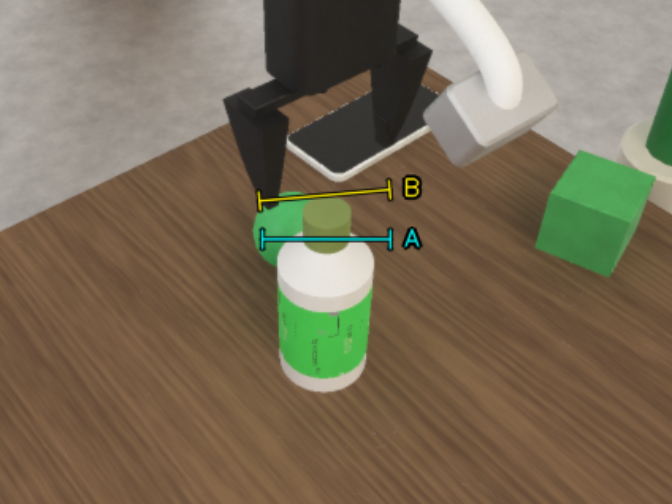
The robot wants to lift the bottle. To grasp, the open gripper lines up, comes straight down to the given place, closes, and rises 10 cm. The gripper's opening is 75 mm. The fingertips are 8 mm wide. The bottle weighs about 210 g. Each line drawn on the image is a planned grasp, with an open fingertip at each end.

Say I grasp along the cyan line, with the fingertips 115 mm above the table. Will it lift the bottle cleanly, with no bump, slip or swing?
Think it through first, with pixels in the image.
Open fingertips: [262, 239] and [390, 239]
Way in: clear.
The fingers overlap it by 19 mm from their tips.
Width at the pads: 27 mm
Once gripped, the pads press on it head-on.
Weight: about 210 g
Center of mass: [324, 303], 3 mm horizontally from the middle of where it's gripped
The pads can hold that.
Answer: Yes.
